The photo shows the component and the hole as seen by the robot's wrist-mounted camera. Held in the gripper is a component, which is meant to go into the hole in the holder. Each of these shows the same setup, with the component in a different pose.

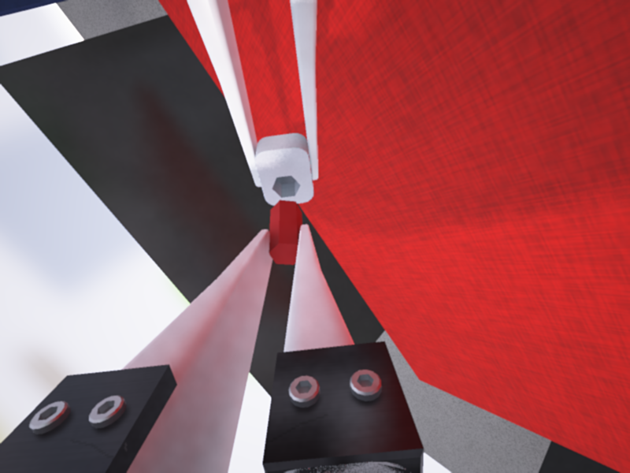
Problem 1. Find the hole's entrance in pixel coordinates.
(286, 187)

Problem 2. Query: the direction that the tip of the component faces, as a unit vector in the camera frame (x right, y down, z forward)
[-0.06, -0.73, 0.69]

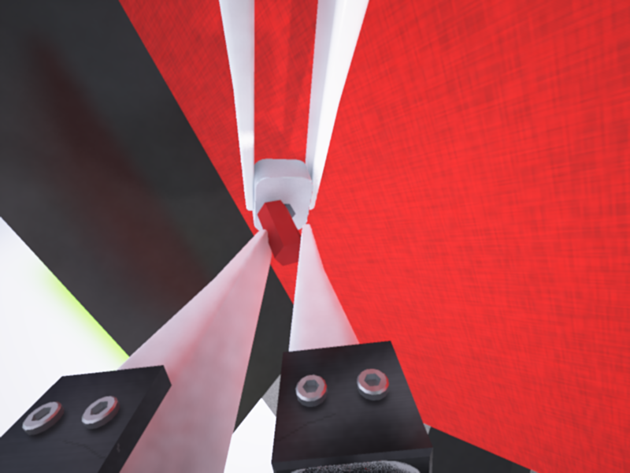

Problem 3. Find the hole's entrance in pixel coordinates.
(280, 214)

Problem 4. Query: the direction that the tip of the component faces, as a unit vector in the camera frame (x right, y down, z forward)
[-0.38, -0.71, 0.59]

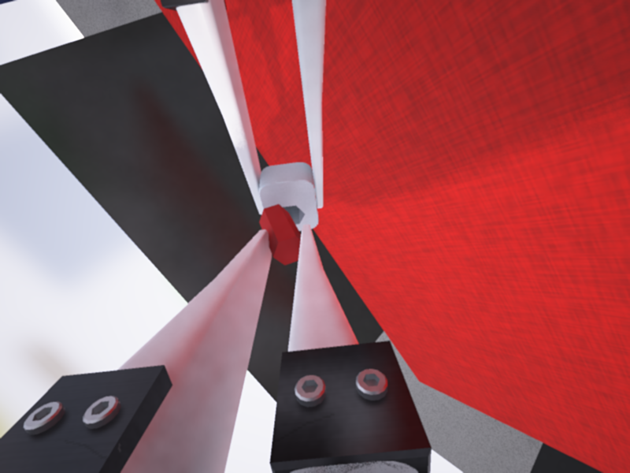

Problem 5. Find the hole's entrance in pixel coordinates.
(290, 215)

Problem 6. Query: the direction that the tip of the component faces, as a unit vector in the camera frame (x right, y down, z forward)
[-0.34, -0.57, 0.75]

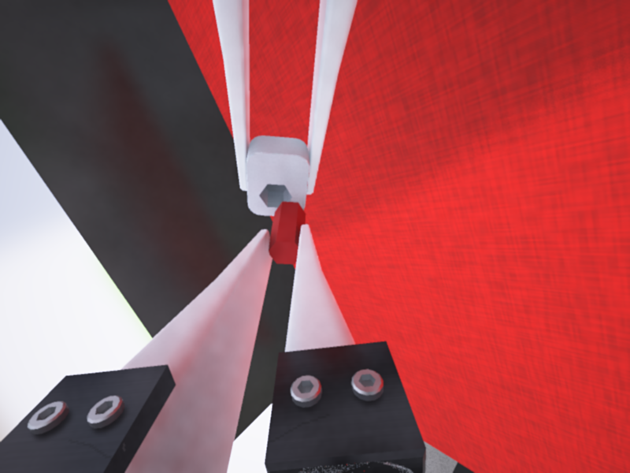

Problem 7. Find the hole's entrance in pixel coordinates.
(275, 196)

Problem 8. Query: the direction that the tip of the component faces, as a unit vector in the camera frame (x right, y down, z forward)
[0.02, -0.68, 0.73]

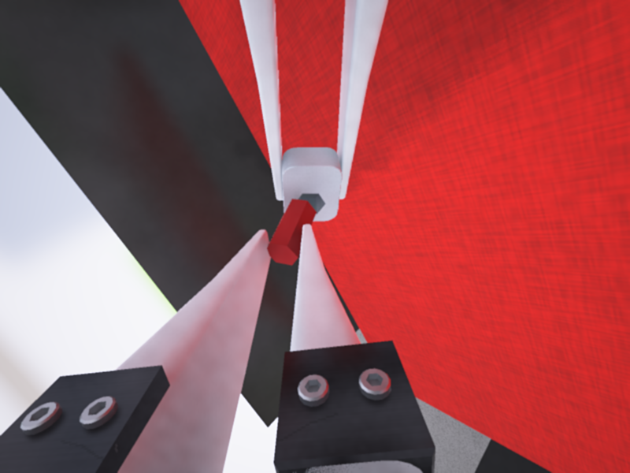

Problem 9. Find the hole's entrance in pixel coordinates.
(310, 204)

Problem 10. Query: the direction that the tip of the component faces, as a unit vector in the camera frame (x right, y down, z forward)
[0.29, -0.74, 0.61]

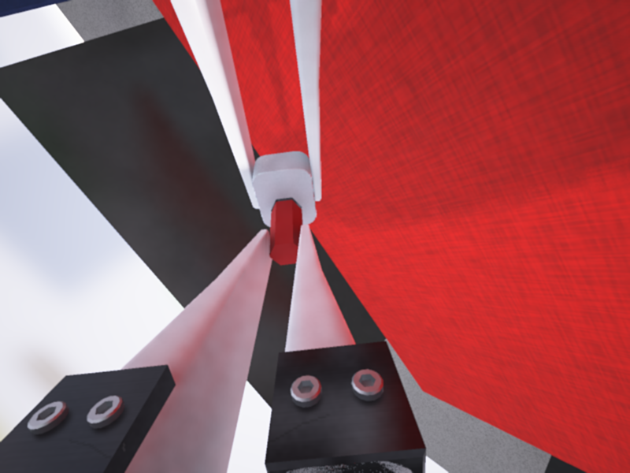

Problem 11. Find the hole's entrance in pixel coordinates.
(286, 209)

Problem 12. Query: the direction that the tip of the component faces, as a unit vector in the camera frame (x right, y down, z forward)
[-0.06, -0.72, 0.69]

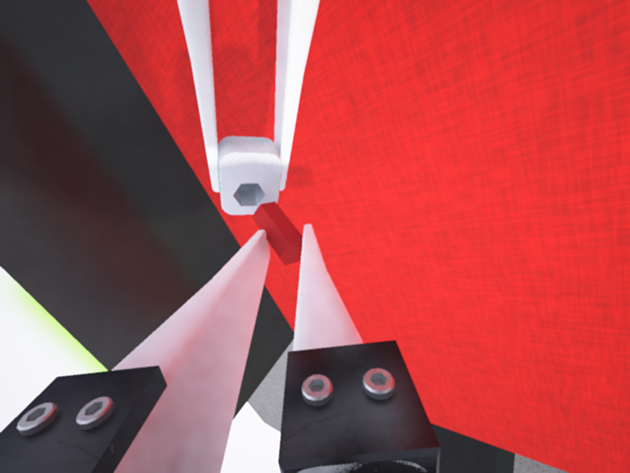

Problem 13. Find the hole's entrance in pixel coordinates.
(249, 195)

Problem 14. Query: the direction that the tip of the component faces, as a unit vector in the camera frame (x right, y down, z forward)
[-0.53, -0.65, 0.55]

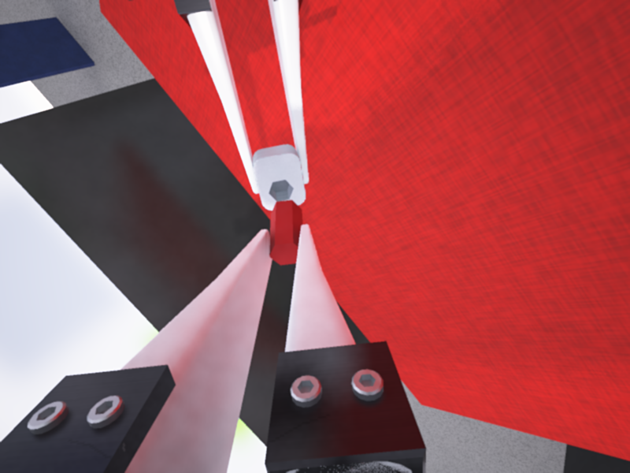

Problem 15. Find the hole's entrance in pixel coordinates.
(281, 190)

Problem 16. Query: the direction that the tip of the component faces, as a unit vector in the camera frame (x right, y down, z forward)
[-0.06, -0.72, 0.69]
